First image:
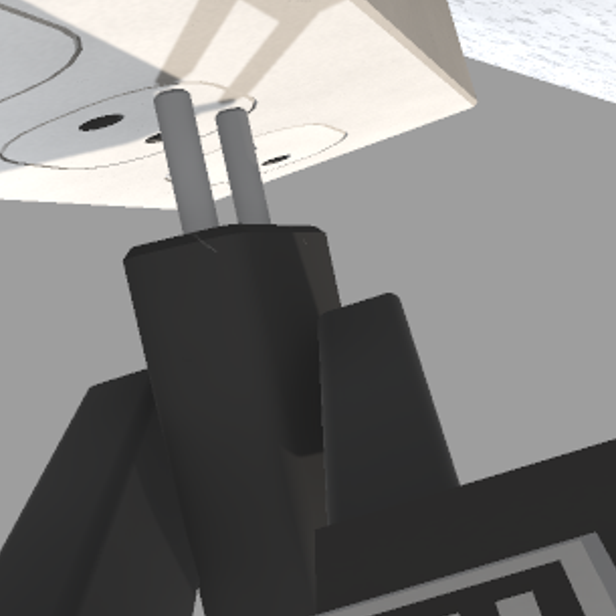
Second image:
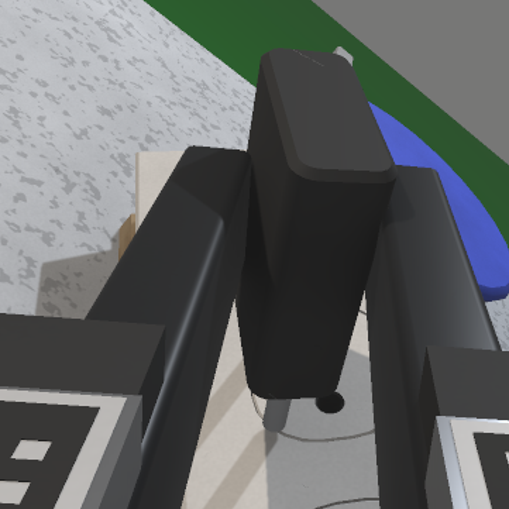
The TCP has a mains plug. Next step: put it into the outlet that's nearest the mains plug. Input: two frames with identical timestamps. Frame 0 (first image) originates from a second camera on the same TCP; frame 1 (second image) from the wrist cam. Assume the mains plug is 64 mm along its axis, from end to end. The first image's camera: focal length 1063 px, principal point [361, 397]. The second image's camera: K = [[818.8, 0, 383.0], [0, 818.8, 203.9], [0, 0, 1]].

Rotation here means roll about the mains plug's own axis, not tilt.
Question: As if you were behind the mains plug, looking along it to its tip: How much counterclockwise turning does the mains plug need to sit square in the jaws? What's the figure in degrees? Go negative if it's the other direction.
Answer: -13
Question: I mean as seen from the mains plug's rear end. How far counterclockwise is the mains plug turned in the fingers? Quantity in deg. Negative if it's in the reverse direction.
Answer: 13
